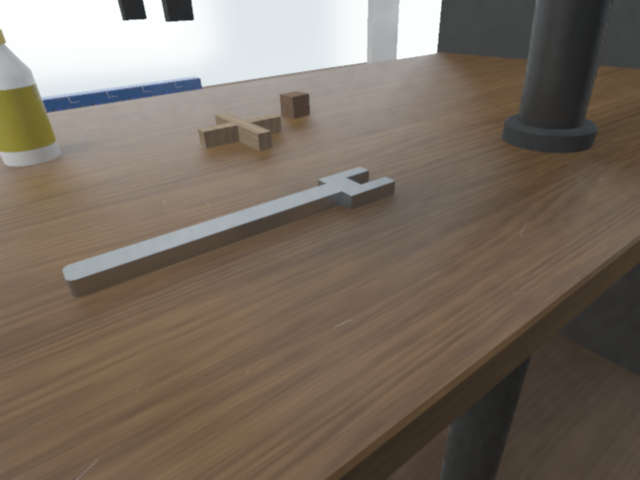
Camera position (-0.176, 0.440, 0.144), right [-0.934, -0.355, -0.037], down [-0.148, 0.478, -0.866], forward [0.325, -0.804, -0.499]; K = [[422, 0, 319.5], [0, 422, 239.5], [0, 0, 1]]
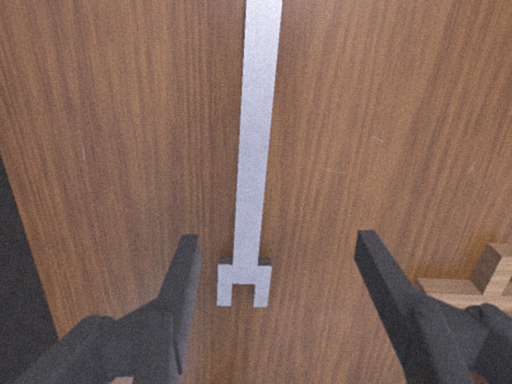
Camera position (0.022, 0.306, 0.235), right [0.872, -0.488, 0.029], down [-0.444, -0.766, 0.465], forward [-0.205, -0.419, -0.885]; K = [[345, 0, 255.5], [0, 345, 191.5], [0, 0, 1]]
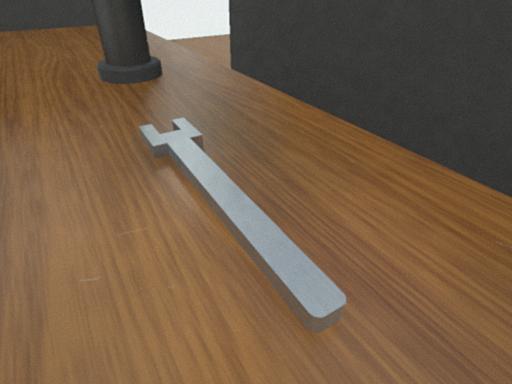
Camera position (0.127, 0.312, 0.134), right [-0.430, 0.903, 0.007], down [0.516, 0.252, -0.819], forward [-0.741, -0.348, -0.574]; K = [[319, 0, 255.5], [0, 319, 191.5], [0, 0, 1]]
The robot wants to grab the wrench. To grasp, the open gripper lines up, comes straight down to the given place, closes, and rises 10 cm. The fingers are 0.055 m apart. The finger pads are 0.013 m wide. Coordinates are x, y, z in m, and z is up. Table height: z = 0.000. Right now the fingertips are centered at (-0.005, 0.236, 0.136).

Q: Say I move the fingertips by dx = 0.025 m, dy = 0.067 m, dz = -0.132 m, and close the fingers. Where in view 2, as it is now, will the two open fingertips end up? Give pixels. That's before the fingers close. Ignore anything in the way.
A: (197, 16) and (290, 15)

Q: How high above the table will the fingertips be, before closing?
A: 0.005 m

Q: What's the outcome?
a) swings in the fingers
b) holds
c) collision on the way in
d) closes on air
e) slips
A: a

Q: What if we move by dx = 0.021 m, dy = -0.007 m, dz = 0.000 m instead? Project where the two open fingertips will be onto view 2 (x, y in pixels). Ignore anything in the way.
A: (261, 238) and (417, 234)

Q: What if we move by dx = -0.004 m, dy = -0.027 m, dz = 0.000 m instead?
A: (229, 302) and (370, 298)
